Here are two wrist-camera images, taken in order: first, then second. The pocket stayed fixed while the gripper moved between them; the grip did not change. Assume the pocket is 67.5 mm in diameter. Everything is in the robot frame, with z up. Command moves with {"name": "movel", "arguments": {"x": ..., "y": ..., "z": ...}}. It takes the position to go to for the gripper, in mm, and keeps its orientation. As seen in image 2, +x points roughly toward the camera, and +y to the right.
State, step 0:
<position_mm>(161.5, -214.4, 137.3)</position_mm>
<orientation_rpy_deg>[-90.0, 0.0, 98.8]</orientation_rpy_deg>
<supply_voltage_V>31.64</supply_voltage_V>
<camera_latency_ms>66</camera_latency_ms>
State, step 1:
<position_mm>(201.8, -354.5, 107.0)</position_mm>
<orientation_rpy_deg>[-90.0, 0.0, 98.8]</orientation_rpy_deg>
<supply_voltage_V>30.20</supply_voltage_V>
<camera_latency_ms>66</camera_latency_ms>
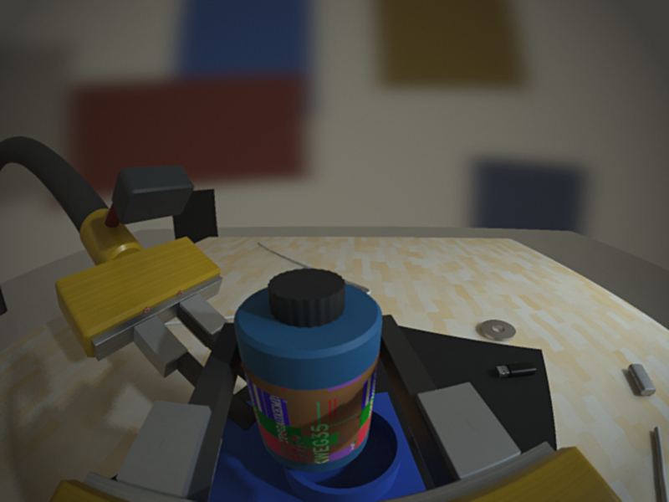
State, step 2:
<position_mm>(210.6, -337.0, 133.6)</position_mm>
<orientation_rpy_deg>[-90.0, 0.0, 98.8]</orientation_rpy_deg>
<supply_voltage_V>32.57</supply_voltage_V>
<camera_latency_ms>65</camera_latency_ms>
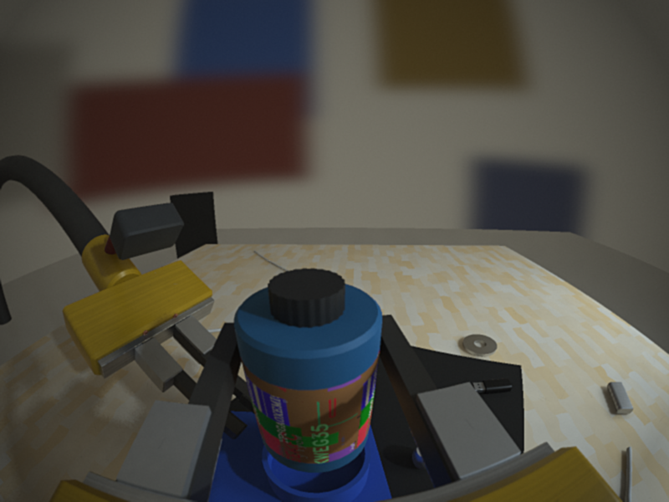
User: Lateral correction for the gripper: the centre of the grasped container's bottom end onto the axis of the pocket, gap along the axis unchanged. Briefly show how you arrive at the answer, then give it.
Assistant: Now at (210.6, -337.0, 133.6)
Move by (-3.5, -1.1, 0.0)
x: 210.6 - 3.5 = 207.1
y: -337.0 - 1.1 = -338.1
z: 133.6 + 0.0 = 133.6
Answer: {"name": "movel", "arguments": {"x": 207.1, "y": -338.1, "z": 133.6}}
